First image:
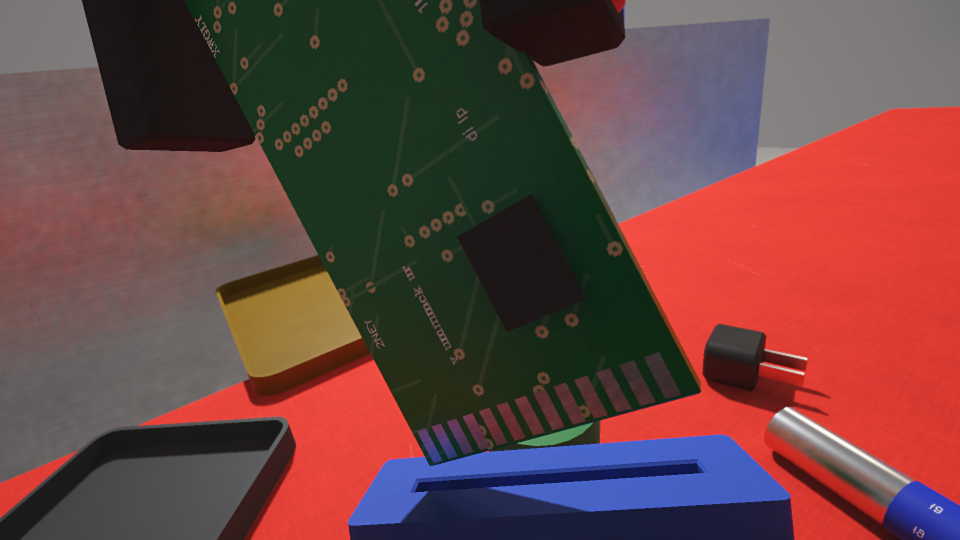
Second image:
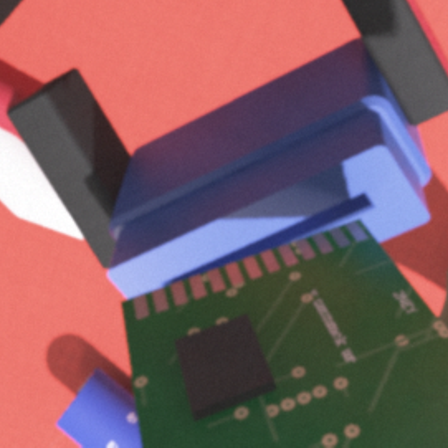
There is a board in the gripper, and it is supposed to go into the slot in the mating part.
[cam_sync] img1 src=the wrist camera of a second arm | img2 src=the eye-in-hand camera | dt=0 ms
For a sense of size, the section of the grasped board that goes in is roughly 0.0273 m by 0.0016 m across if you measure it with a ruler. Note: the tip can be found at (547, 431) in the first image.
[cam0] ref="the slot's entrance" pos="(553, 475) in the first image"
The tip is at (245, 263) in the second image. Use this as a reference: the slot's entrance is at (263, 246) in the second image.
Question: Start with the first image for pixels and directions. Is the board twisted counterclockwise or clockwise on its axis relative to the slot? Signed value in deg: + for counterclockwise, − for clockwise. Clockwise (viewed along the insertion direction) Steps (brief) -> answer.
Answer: Across its tip, its midline runs from (434, 462) to (702, 389)
Matched to the slot, that would run from (415, 493) to (689, 365)
So it's rolled about 21° clockwise
So: -21
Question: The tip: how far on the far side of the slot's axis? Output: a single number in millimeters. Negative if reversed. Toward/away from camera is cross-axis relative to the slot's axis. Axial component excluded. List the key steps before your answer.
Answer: The first image: tip at (547, 431), slot at (553, 475)
The second image: tip at (245, 263), slot at (263, 246)
Let g be the gap along the axis, d the offset away from the first image's camera, and s the offset to the right in the first image
s ≈ -0.1 mm
In the first image it looks 3.6 mm out along the axis: 0.88 g + 0.47 d = 3.6
In the second image it looks -1.9 mm across the axis (right is positive): 0.54 d - 0.84 s = -1.9
Solving: g = 6.1 mm, d = -3.7 mm
So: -3.7
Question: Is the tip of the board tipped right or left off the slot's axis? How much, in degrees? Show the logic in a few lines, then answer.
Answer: Tip at (547, 431)
30 mm back along its center line: (390, 133)
If it were straight, that would be at (506, 93)
The difference has a component of 119.7 px left
At about 11.3 px/mm, that's 119.7 / 11.3 = 10.6 mm
Its rear end leans asin(10.6 / 30) = 21° that way, so its tip points right
So: 21° right
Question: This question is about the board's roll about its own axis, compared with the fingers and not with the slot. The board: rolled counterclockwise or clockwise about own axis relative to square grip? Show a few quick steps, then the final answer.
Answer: Across its tip, its midline runs from (434, 462) to (702, 389)
Square in the fingers, that would run from (436, 460) to (702, 391)
So it's rolled about 2° counterclockwise
So: counterclockwise
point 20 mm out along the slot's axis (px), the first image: (529, 274)
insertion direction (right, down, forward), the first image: [0.12, 0.99, 0.04]
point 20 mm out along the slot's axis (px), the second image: (257, 401)
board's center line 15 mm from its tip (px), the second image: (287, 356)
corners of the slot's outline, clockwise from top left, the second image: (161, 284), (364, 193), (372, 206), (171, 295)
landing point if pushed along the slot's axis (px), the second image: (248, 224)
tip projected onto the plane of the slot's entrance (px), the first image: (554, 497)
